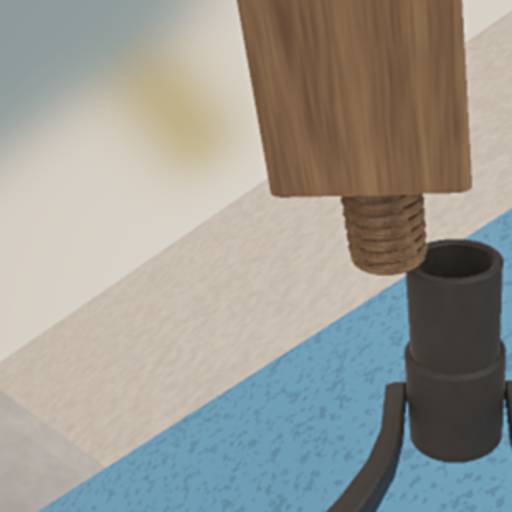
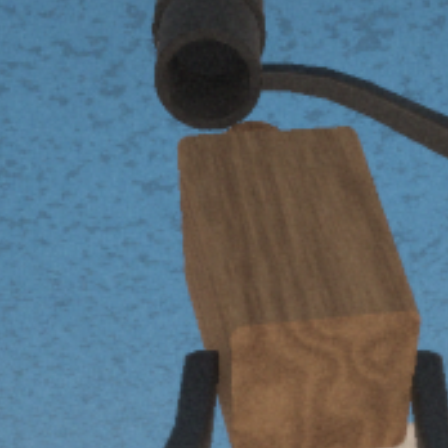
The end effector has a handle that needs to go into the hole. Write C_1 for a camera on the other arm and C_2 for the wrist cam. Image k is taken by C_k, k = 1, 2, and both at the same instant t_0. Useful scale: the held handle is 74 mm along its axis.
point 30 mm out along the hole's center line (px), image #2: [206, 154]

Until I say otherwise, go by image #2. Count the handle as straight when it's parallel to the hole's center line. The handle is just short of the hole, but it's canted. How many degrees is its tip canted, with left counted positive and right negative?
+7°

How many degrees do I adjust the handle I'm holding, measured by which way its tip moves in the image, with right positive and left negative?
7°
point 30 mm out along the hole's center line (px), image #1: [451, 112]
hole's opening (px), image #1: [453, 258]
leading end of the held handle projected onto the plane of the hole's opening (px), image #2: [250, 142]

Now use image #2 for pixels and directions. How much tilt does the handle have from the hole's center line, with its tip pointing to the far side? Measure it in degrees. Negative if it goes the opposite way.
-1

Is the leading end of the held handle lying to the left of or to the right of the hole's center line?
right

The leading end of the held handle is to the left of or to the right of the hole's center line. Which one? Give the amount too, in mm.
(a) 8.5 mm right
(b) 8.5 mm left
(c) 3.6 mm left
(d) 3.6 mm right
a
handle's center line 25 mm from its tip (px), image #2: [271, 219]
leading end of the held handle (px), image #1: [388, 255]
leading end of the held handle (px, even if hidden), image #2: [251, 153]
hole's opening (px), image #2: [208, 82]

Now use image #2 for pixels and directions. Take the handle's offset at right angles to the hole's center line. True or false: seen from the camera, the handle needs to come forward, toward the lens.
True

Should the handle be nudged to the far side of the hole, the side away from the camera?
No
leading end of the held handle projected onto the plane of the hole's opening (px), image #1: [390, 277]
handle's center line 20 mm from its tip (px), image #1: [378, 160]
